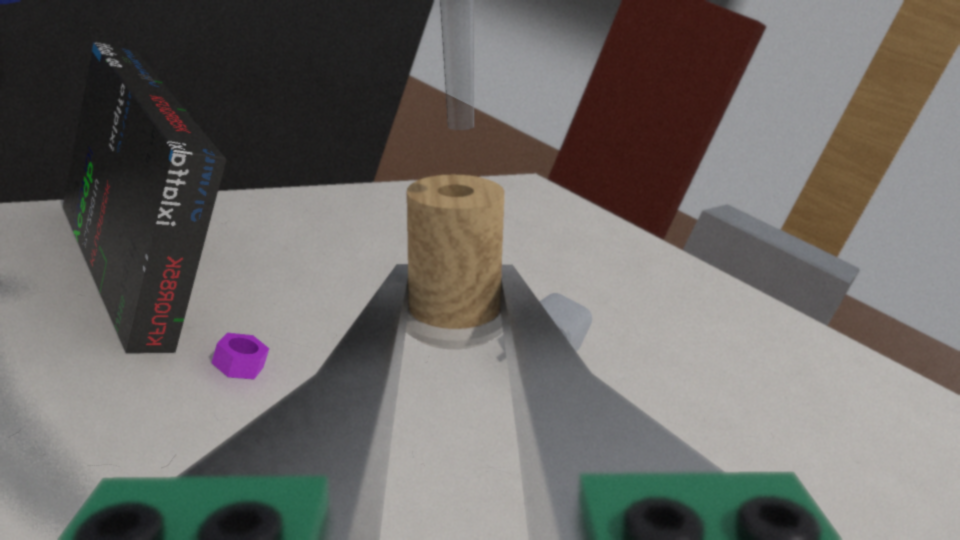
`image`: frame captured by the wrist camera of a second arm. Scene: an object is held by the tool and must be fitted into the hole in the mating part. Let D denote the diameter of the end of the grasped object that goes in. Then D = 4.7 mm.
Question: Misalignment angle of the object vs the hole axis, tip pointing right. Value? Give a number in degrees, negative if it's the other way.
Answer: +3
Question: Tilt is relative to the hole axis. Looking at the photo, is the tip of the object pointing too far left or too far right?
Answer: It's pointing too far right.
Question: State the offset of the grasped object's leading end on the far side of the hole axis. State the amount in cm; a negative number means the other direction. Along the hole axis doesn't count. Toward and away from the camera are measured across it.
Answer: -0.4
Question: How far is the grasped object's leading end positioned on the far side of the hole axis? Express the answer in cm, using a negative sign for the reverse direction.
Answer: -0.4
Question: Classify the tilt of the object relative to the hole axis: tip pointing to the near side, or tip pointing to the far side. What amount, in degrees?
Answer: 1 degree to the near side
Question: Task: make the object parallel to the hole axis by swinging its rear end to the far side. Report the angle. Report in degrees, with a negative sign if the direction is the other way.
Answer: -1
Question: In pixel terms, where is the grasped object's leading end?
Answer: [460, 126]
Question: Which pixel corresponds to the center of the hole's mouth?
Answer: [455, 190]
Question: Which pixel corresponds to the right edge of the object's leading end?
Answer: [473, 126]
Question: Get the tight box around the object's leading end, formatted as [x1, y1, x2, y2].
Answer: [448, 123, 473, 130]
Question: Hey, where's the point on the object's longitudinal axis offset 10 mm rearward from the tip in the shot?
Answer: [458, 56]
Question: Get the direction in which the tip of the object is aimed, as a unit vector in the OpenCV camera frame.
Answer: [0.02, 0.90, 0.43]
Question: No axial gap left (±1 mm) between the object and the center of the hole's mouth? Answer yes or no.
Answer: no
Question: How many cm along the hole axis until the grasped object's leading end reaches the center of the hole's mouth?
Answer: 1.1 cm
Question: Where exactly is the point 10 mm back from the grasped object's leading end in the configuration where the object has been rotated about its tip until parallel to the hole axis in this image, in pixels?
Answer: [461, 56]
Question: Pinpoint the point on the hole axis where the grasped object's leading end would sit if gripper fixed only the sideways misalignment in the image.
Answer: [456, 119]
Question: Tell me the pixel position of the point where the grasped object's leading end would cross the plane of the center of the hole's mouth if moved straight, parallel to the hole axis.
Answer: [459, 199]
